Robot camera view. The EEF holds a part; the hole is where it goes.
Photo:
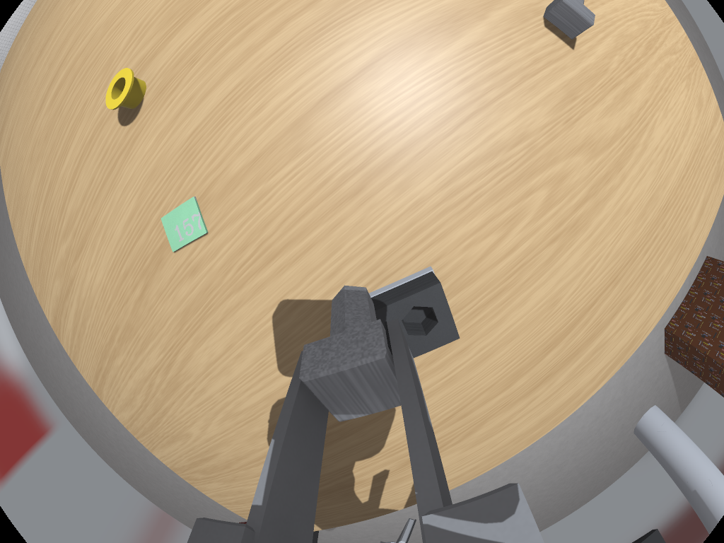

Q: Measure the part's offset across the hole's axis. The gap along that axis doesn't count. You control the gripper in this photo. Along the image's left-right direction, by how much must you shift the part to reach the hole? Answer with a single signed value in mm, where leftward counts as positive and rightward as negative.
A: -30 mm

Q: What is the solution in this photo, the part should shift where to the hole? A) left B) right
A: B

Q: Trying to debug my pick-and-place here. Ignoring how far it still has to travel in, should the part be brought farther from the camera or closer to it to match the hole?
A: Farther

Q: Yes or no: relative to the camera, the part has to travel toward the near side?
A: No

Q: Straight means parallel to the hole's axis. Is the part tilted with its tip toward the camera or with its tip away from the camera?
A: It's tilted 8° with its tip toward the camera.

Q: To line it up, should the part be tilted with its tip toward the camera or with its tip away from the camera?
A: Tilt it 8° with its tip away from the camera.

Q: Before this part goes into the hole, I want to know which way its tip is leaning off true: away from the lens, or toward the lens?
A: Toward the lens

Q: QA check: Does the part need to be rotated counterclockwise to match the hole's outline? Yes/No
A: Yes

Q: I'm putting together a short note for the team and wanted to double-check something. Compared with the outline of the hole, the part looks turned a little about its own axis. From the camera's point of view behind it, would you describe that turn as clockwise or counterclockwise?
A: Clockwise

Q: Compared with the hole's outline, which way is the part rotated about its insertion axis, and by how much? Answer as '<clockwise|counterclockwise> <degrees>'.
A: clockwise 3
